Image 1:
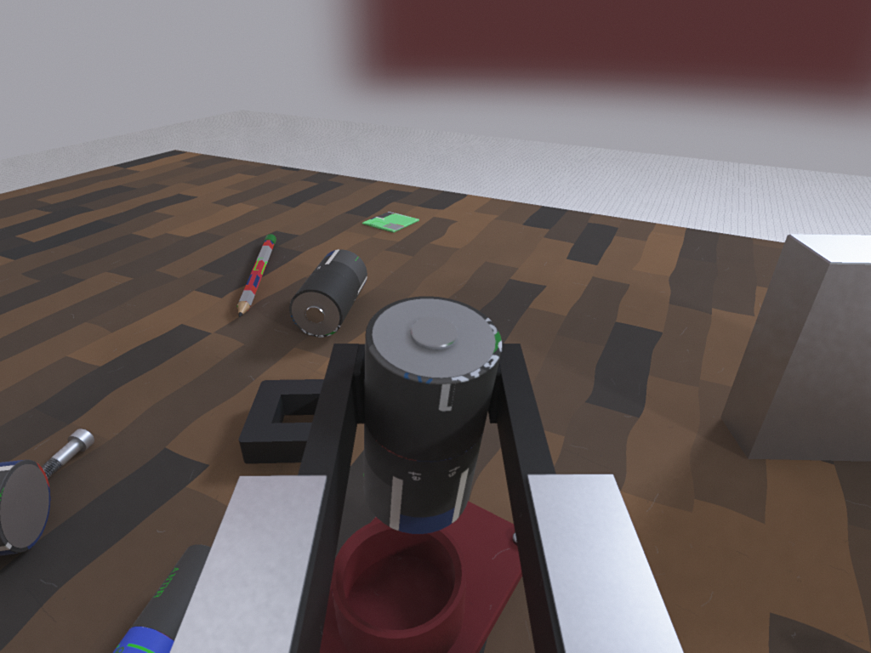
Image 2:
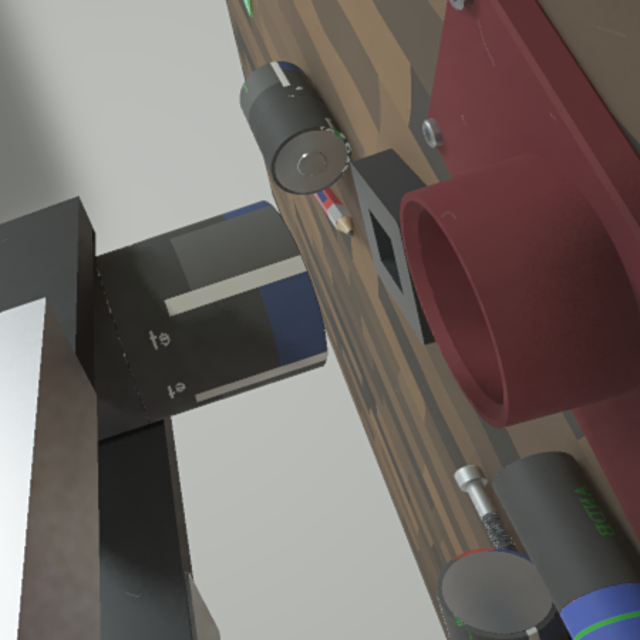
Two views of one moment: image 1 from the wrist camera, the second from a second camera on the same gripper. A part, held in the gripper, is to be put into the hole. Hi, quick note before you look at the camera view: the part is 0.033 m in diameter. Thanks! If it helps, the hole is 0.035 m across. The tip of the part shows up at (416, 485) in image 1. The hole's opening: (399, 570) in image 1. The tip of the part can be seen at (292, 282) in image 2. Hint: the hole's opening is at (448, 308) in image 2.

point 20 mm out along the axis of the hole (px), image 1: (397, 527)
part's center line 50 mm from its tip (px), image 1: (430, 368)
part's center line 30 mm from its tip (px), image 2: (141, 332)
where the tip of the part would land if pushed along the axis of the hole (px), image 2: (413, 243)
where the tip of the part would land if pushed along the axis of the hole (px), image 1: (417, 534)
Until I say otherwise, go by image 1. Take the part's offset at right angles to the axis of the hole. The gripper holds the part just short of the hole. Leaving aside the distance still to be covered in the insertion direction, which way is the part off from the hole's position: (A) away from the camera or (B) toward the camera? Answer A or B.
A
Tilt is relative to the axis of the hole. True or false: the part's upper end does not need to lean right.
true
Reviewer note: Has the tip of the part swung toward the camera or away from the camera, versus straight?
The tip has swung 8° away from the camera.
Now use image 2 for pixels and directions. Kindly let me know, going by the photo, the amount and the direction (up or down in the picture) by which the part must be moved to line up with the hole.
Down, 12.6 mm
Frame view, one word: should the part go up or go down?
down
